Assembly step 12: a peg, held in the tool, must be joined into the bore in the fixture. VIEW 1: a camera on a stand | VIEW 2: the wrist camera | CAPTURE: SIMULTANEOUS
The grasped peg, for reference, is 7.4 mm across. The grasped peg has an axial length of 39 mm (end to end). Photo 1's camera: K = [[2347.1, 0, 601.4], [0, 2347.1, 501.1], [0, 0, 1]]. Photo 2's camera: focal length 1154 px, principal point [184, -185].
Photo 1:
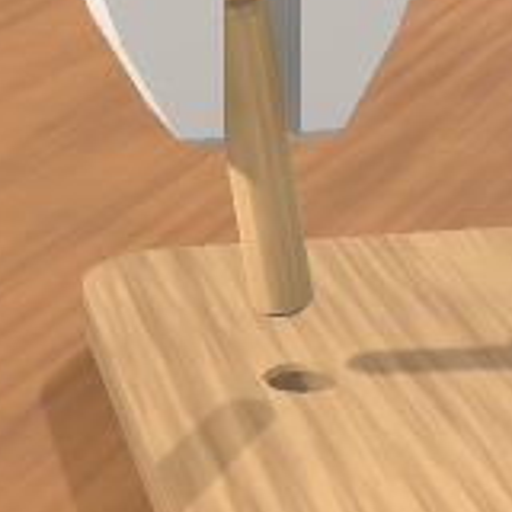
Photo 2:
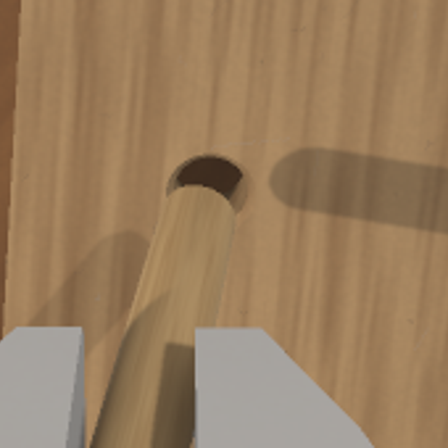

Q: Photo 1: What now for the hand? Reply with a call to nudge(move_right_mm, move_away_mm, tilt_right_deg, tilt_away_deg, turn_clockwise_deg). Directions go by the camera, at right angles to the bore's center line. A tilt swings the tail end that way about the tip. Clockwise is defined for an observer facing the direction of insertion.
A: nudge(2.1, -2.6, 8, 7, 0)
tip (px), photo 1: [284, 306]
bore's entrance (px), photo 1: [302, 377]
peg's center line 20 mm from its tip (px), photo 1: [258, 154]
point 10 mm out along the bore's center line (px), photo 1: [301, 299]
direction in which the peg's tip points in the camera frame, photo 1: [0.07, 0.83, 0.55]
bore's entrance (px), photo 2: [210, 195]
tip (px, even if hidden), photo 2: [199, 211]
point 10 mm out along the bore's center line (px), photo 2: [213, 251]
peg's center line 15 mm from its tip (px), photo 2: [172, 319]
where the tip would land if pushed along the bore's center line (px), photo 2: [198, 168]
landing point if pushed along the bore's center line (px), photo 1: [284, 369]
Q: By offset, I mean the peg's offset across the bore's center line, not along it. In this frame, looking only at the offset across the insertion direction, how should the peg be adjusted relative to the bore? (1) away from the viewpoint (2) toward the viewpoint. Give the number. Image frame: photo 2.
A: 1
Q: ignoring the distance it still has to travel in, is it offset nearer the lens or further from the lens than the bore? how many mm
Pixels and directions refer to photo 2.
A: nearer the lens, 3 mm
